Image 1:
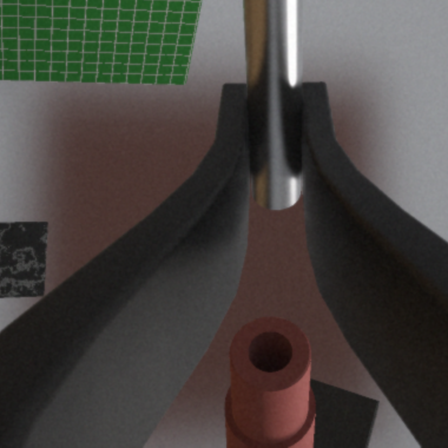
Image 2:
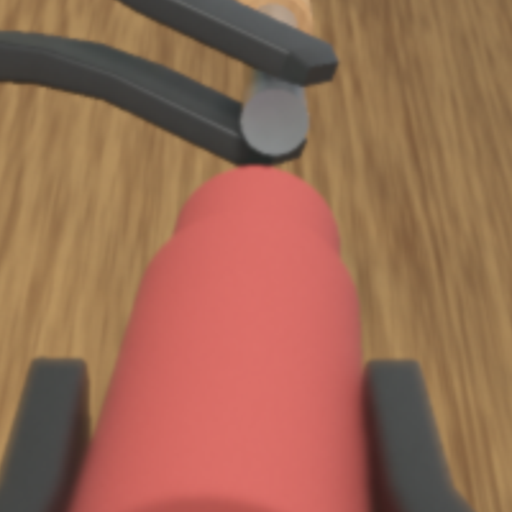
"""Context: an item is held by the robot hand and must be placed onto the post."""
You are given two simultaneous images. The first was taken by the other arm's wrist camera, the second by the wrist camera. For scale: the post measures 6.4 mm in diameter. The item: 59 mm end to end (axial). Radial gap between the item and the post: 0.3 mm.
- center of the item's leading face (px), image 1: [270, 351]
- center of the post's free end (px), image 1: [276, 190]
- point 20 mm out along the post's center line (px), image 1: [277, 281]
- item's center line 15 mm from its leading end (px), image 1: [270, 402]
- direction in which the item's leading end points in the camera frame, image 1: [0.01, -0.80, -0.60]
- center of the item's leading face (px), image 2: [256, 246]
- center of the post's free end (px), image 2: [274, 121]
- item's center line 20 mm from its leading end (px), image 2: [244, 341]
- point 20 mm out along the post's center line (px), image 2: [276, 178]
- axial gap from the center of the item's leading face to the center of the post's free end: 37 mm
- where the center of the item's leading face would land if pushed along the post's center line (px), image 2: [257, 129]
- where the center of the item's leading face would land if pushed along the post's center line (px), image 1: [266, 198]

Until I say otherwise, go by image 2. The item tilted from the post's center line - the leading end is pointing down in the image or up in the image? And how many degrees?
0°

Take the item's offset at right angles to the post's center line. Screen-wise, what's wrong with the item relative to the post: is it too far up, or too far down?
It's too far down on the screen.

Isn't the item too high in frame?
No

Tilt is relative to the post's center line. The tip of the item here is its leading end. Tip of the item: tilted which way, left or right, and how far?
2° to the right

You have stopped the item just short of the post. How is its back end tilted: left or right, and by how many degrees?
Left, 2°

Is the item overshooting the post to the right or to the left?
left

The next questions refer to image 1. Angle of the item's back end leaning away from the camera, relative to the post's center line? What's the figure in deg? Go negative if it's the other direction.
-2

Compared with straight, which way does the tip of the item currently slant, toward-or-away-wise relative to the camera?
Away from the camera

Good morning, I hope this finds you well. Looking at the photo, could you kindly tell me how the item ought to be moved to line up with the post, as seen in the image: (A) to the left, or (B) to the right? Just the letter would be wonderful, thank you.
B
